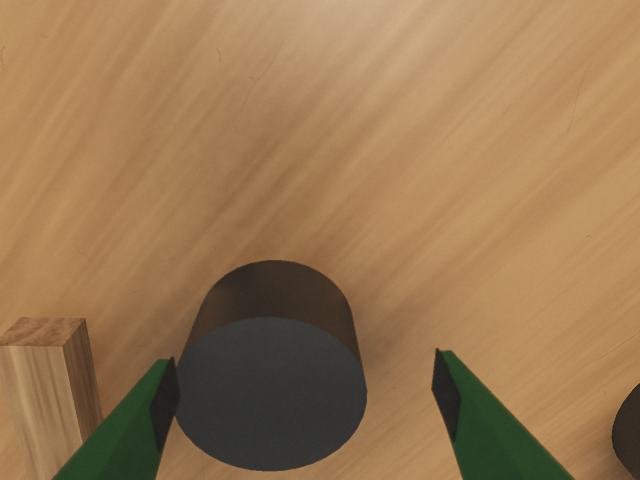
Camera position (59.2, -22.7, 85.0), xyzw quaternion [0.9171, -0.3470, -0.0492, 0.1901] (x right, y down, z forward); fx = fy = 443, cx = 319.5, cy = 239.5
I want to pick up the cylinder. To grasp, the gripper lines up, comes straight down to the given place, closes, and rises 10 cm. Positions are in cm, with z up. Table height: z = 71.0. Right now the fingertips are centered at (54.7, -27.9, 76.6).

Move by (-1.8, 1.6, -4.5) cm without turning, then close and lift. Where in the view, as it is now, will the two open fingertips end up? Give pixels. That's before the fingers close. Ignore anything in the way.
(136, 286) and (321, 281)

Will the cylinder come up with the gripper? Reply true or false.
false

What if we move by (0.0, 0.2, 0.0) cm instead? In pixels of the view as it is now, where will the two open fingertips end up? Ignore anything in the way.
(170, 371) and (427, 363)

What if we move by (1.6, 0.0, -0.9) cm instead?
(231, 317) and (475, 310)
